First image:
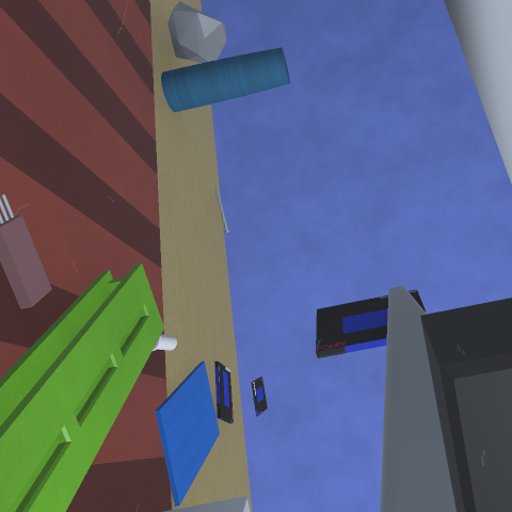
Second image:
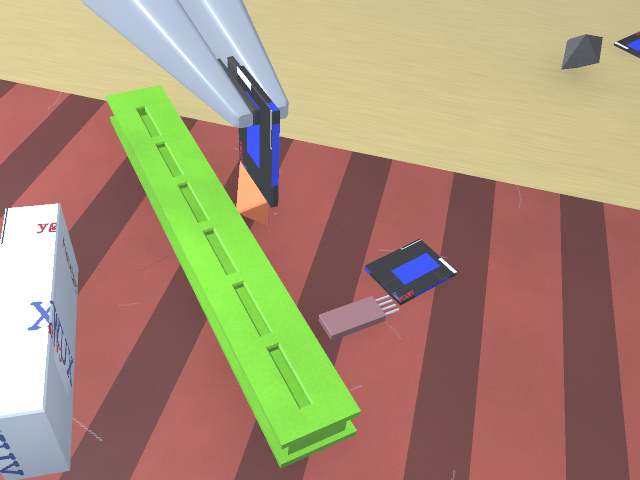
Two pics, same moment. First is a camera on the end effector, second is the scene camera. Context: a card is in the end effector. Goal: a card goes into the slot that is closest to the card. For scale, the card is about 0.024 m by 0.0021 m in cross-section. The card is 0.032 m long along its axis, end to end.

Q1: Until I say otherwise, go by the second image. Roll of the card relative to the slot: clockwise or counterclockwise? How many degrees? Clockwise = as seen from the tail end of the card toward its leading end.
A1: 0°
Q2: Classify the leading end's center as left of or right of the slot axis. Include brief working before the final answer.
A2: Leading end at [258, 182], slot at [251, 307]
Gap along the axis ≈ 64.5 mm
Pushed straight in, it lands at [258, 319]
Its miss has a component of 6.0 px right
Scale that way ≈ 2.74 px/mm
Offset = 6.0 / 2.74 = 2.2 mm
Answer: Right
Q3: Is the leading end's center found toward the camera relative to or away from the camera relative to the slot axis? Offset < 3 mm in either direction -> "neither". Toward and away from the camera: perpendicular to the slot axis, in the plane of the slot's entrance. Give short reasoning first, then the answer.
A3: The second image: leading end at [258, 182], slot at [251, 307]
The first image: leading end at [316, 332], slot at [97, 386]
Let g be the gap along the axis, d the offset away from the second image's camera, and s the offset to the right in the second image
s ≈ 2.2 mm
In the second image it looks 36.6 mm out along the axis: 0.63 g + 0.77 d - 0.01 s = 36.6
In the first image it looks 59.1 mm out along the axis: 0.88 g - 0.47 d - 0.07 s = 59.1
Solving: g = 64.5 mm, d = -5.2 mm
Answer: Toward
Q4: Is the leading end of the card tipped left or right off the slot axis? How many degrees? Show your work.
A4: Leading end at [258, 182]
30 mm back along its center line: [257, 94]
If it were straight, that would be at [258, 94]
The difference has a component of 0.6 px left
At about 3.81 px/mm, that's 0.6 / 3.81 = 0.2 mm
Its tail end leans asin(0.2 / 30) = 0° that way
Answer: 0°
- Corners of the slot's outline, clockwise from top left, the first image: [112, 355], [116, 366], [80, 423], [75, 411]
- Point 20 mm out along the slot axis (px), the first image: [164, 373]
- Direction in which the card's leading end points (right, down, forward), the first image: [-0.98, 0.21, 0.06]
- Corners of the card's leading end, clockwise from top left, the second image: [239, 160], [245, 159], [278, 206], [271, 208]
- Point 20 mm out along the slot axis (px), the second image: [251, 270]
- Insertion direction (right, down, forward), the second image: [-0.07, 0.71, 0.70]
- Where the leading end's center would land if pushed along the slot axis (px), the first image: [105, 374]
